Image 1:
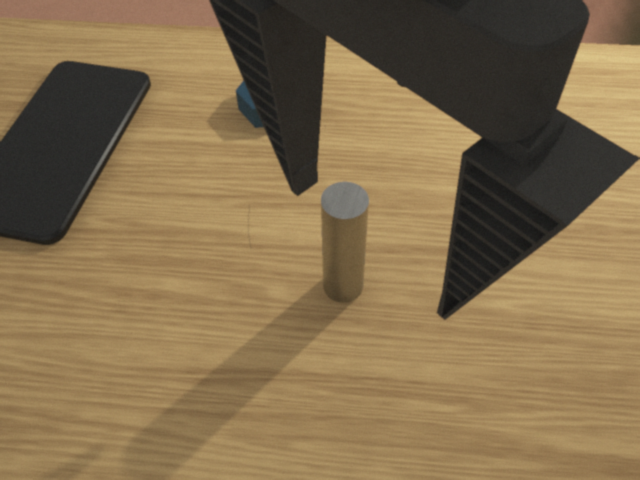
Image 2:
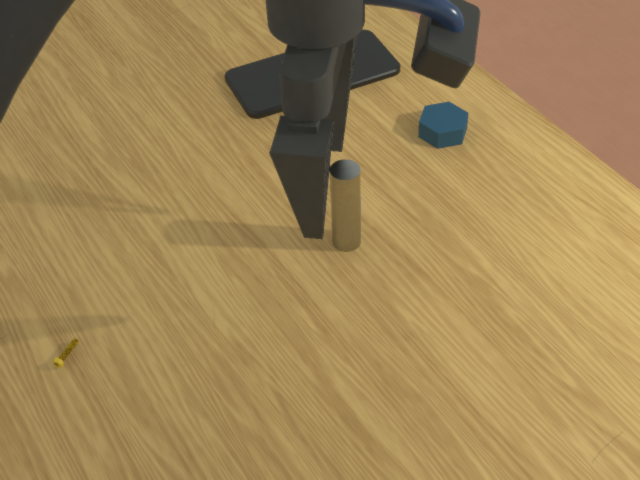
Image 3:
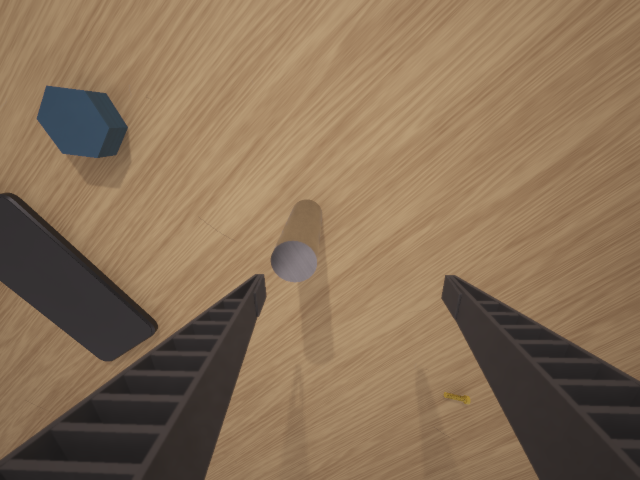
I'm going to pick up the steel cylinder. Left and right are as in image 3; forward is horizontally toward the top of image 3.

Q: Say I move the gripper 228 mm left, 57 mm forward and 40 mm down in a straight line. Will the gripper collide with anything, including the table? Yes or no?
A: Yes
